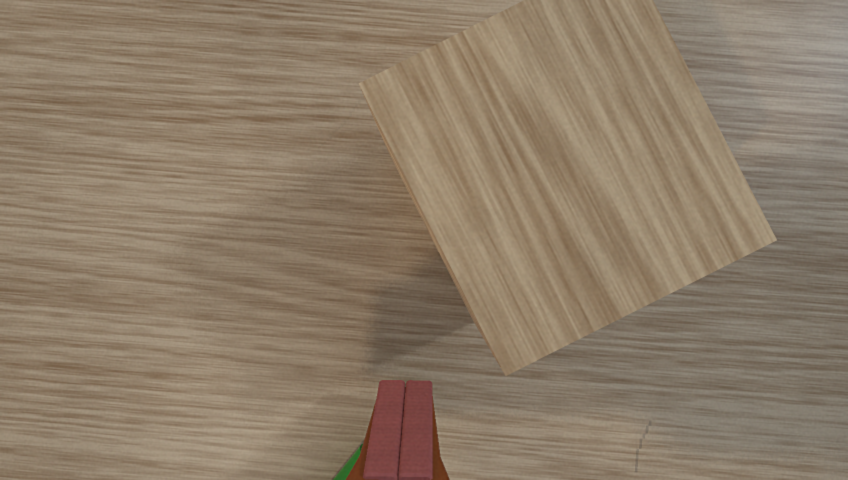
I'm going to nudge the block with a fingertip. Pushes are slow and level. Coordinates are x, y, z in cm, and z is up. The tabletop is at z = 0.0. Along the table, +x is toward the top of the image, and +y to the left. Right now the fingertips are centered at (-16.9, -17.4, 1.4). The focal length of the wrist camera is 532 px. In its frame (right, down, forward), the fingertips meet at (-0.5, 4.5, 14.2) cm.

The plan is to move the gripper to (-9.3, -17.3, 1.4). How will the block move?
It slides, and turns clockwise by about 15° (seen from above).

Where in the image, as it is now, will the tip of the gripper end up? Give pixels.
(404, 126)

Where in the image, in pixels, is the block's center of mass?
(530, 184)
